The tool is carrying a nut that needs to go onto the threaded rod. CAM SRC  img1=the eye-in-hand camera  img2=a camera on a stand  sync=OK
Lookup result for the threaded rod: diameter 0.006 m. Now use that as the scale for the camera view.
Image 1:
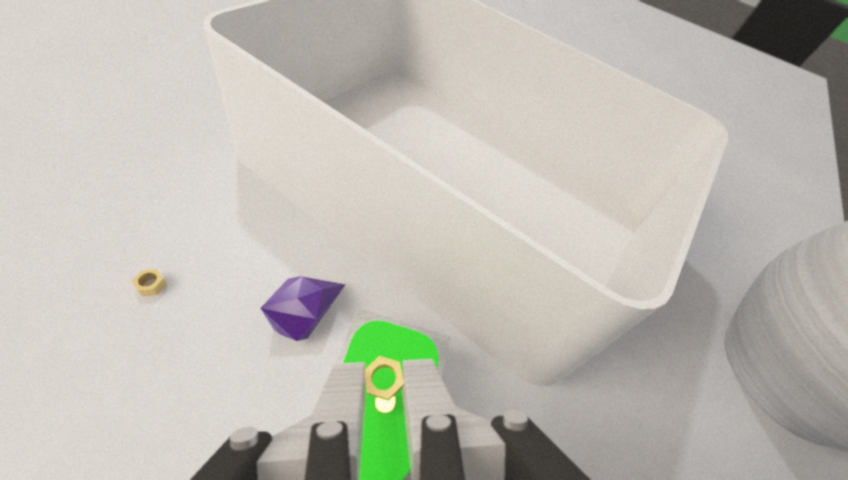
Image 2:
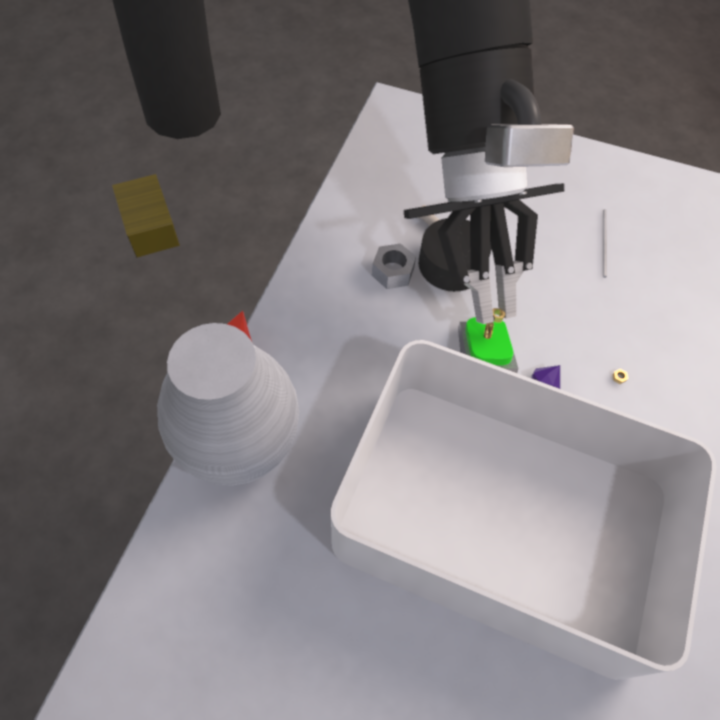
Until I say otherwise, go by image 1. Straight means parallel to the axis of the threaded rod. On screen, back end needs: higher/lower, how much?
Lower, 8°
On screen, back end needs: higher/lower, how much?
Lower, 8°
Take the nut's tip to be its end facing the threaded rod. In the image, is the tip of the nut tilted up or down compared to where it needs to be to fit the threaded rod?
down
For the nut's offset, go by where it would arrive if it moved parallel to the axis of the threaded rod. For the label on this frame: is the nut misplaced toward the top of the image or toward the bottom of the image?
Top
